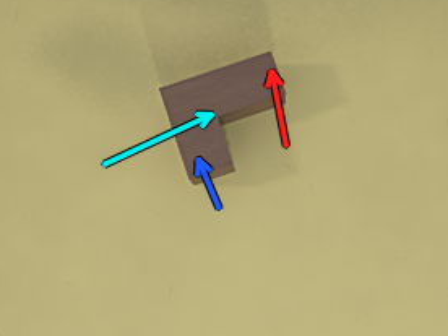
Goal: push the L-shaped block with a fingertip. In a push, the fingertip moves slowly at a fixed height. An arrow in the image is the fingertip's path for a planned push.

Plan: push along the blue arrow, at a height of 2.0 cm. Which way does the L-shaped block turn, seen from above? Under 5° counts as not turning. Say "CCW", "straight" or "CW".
CW
